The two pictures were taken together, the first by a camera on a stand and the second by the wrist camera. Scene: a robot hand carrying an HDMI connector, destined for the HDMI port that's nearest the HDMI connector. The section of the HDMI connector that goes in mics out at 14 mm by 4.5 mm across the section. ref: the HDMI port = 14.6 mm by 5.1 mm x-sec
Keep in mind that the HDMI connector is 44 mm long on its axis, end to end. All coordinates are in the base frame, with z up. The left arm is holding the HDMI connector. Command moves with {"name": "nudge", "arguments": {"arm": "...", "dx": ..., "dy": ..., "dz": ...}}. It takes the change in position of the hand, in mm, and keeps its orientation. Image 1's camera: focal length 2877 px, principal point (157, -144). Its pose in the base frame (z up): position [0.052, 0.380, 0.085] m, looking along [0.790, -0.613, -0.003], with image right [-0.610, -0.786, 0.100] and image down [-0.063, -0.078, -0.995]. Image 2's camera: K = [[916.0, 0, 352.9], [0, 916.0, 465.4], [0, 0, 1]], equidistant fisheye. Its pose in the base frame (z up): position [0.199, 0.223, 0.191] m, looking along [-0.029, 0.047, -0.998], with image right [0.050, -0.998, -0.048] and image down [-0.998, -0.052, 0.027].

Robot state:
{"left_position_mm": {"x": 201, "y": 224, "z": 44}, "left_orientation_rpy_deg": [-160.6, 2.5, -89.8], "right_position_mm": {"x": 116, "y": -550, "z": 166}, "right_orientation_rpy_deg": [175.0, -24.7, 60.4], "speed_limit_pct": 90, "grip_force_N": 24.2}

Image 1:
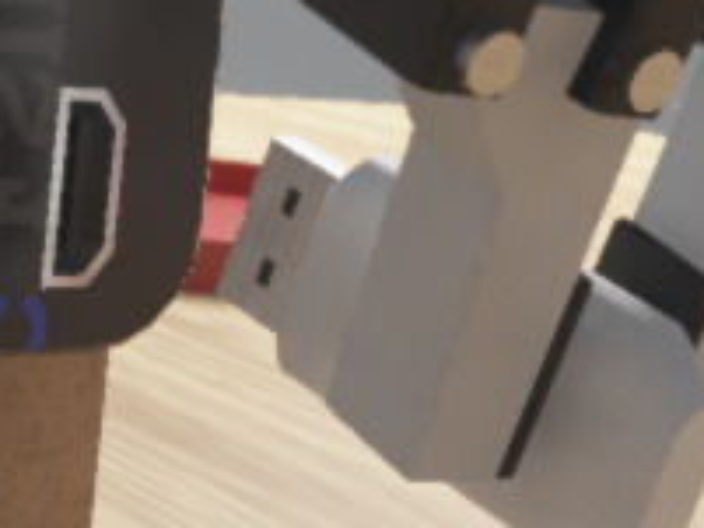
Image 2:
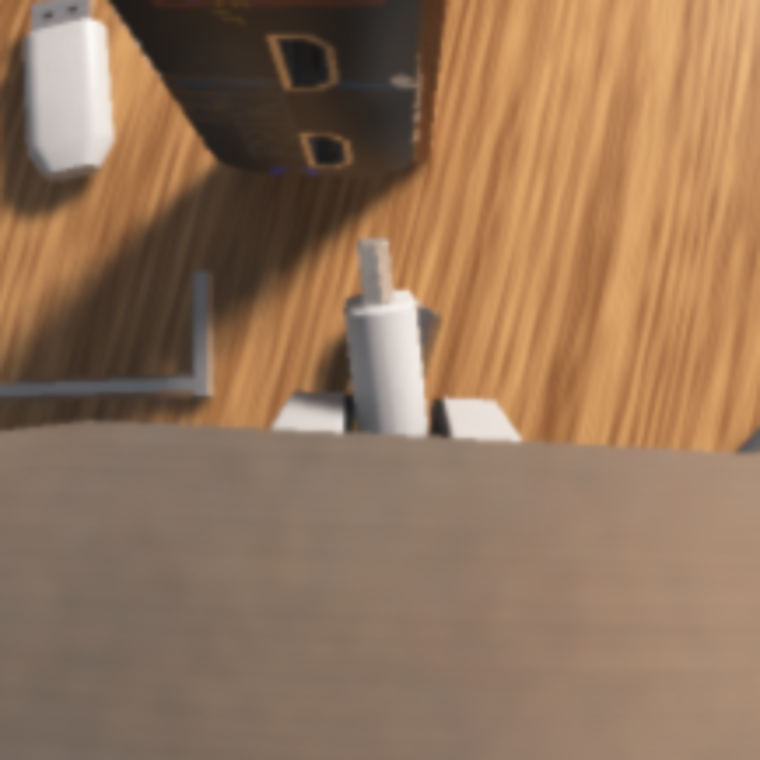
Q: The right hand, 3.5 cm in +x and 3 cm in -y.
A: {"name": "nudge", "arguments": {"arm": "right", "dx": 35, "dy": -30, "dz": 0}}
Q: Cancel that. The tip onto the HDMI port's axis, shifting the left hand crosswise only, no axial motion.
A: {"name": "nudge", "arguments": {"arm": "left", "dx": 0, "dy": 7, "dz": 0}}
